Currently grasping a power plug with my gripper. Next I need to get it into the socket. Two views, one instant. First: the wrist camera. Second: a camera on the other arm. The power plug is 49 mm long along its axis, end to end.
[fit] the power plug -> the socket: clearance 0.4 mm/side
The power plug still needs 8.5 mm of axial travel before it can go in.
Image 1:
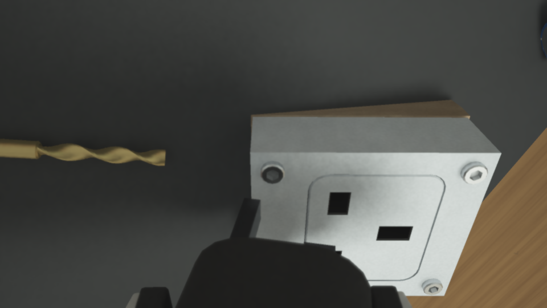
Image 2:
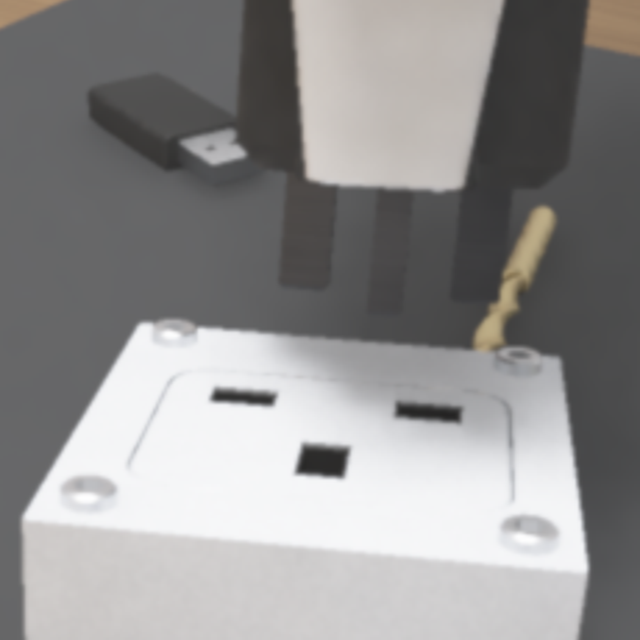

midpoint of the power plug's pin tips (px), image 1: (290, 244)
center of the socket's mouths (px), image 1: (368, 233)
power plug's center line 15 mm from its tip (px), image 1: (281, 292)
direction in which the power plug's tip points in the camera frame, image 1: [0.16, -0.53, 0.83]
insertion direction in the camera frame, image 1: [-0.01, -0.54, 0.84]
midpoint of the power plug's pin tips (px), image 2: (386, 304)
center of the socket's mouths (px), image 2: (328, 434)
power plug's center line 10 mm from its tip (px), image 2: (394, 221)
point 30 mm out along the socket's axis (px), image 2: (347, 168)
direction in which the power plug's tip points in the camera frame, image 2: [-0.07, 0.95, 0.30]
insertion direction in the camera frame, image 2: [-0.04, 0.88, 0.47]
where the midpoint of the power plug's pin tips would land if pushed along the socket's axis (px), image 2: (380, 369)
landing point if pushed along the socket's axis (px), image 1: (288, 221)

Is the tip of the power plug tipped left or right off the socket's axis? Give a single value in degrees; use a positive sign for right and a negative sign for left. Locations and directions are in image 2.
-1

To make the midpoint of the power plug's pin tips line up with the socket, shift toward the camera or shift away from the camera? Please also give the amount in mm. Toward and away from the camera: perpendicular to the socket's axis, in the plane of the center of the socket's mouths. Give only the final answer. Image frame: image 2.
toward, 22.6 mm

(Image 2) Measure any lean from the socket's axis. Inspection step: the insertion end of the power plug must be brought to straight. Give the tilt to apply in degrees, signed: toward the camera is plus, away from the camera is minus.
-10°

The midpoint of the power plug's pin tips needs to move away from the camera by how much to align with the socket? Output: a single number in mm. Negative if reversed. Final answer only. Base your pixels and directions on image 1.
9.6

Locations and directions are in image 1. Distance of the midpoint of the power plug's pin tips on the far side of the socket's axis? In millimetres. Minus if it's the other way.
-9.6
